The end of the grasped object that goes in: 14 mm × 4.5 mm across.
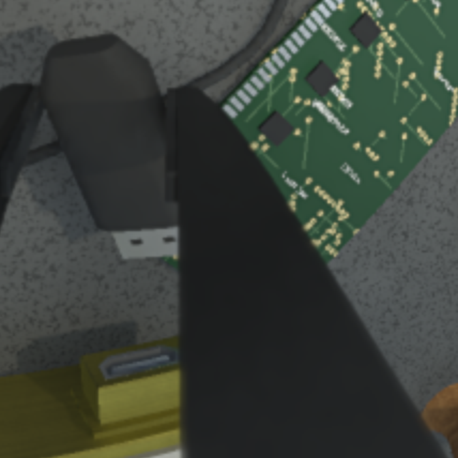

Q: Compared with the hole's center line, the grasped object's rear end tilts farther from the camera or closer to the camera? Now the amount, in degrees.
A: 8 degrees closer

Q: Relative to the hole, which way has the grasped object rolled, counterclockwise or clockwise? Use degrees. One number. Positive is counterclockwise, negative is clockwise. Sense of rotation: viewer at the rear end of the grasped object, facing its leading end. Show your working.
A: Across its leading end, its midline runs from [126, 251] to [199, 246]
Matched to the hole, that would run from [127, 265] to [196, 232]
So it's rolled about 35° clockwise
Answer: -35

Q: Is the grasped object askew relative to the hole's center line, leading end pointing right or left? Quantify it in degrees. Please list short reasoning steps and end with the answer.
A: Leading end at [162, 249]
30 mm back along its center line: [110, 120]
If it were straight, that would be at [160, 104]
The difference has a component of 50.5 px left
At about 5.94 px/mm, that's 50.5 / 5.94 = 8.5 mm
Its rear end leans asin(8.5 / 30) = 16° that way, so its leading end points right
Answer: 16 degrees right

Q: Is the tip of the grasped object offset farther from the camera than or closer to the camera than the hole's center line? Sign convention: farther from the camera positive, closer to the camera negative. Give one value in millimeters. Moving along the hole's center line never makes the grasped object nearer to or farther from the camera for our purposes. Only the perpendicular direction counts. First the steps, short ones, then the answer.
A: Leading end at [162, 249], hole at [140, 360]
Gap along the axis ≈ 25.6 mm
Pushed straight in, it lands at [163, 352]
Its miss has a component of 8.2 px farther from the camera
Scale that way ≈ 3.08 px/mm
Offset = 8.2 / 3.08 = 2.7 mm
Answer: 2.7
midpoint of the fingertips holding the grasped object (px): [105, 98]
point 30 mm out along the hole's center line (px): [137, 237]
